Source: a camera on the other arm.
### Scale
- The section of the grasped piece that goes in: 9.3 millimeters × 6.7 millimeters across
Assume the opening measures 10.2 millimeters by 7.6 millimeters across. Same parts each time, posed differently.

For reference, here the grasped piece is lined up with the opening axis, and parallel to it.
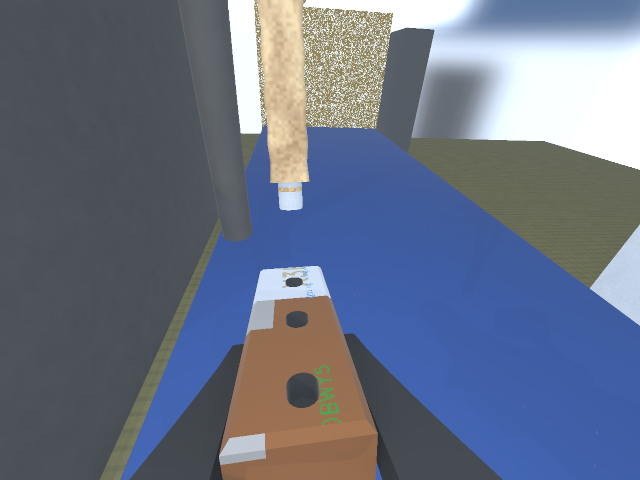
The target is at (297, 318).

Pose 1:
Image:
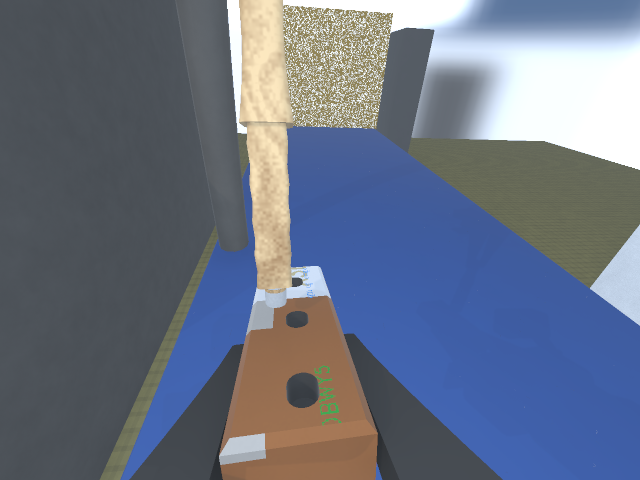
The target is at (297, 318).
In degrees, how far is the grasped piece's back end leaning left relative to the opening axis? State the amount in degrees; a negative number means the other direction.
-1

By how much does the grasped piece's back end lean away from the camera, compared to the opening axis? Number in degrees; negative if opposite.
-1
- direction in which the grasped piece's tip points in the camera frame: [0.00, 0.96, 0.29]

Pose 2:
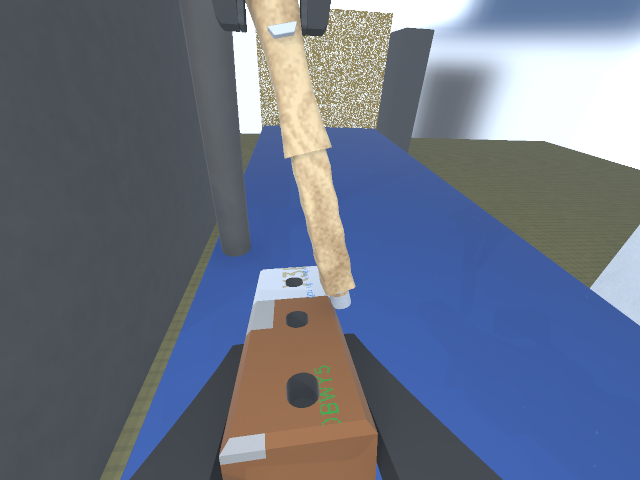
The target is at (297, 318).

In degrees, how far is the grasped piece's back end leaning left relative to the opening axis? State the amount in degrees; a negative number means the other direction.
11

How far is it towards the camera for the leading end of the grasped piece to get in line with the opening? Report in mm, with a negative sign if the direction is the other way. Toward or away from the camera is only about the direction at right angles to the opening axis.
9

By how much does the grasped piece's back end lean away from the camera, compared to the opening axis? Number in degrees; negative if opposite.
-1
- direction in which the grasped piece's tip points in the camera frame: [0.22, 0.93, 0.30]

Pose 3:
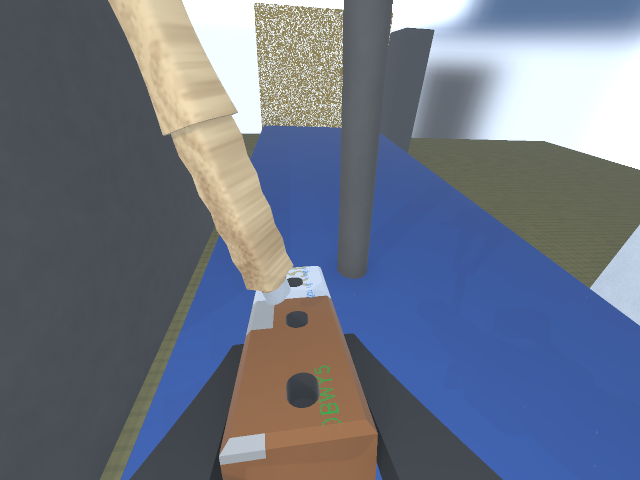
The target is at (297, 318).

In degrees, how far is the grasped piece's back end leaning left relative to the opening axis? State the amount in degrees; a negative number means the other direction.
16

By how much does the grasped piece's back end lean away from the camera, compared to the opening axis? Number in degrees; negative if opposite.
-9
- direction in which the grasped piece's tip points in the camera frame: [0.28, 0.86, 0.44]

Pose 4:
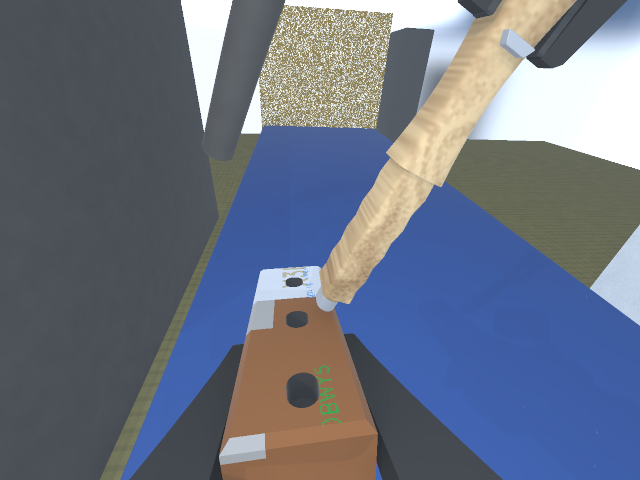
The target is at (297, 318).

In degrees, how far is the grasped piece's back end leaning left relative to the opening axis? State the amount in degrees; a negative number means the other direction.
-27

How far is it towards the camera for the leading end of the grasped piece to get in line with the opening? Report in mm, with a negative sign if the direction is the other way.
7

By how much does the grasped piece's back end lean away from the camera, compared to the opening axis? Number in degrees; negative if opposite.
-16
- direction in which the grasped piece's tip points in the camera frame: [-0.44, 0.77, 0.46]

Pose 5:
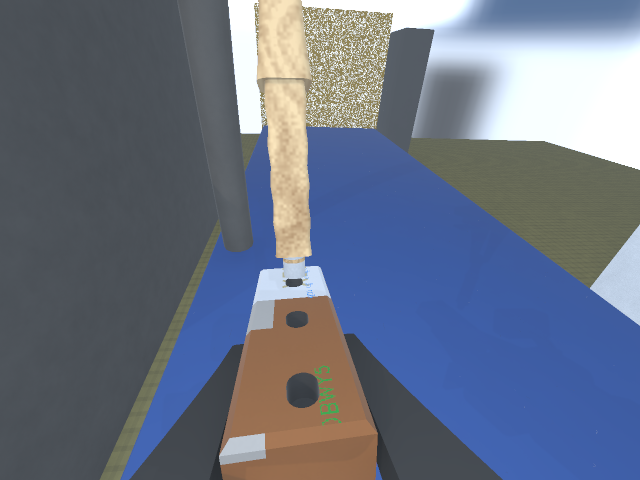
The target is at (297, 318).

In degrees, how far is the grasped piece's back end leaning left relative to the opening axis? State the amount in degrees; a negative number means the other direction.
0

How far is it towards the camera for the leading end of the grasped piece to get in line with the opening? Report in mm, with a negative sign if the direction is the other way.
0

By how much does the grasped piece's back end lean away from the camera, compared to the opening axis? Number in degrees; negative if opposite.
0
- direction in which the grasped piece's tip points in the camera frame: [0.02, 0.96, 0.28]

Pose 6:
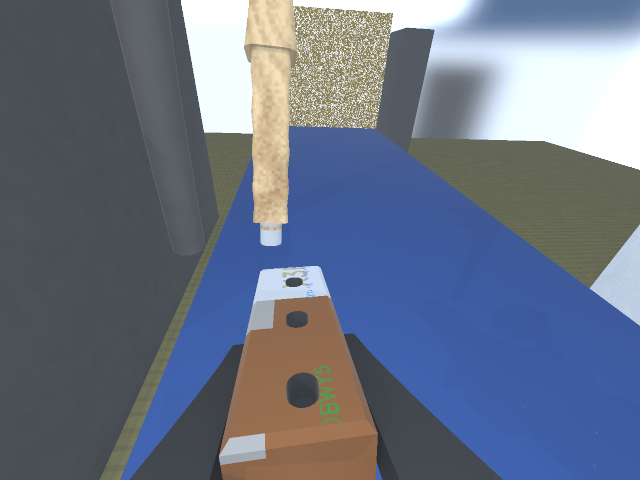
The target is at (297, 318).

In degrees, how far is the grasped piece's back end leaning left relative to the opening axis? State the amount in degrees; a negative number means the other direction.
-4

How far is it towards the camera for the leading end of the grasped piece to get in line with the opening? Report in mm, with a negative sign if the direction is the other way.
7

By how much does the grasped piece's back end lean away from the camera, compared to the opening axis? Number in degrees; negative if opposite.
0
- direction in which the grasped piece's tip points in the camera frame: [-0.05, 0.96, 0.26]

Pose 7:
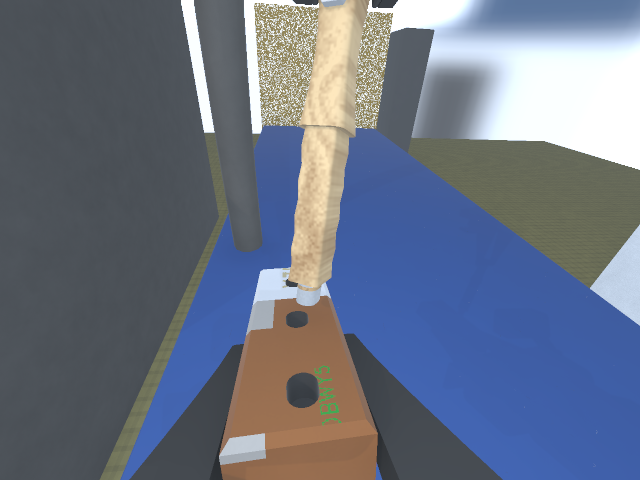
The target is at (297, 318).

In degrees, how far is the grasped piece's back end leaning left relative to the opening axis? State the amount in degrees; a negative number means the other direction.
-9

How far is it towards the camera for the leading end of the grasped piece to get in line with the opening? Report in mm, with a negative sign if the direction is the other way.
1

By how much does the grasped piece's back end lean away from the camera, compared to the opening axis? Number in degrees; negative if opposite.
3
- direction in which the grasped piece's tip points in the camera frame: [-0.12, 0.97, 0.21]
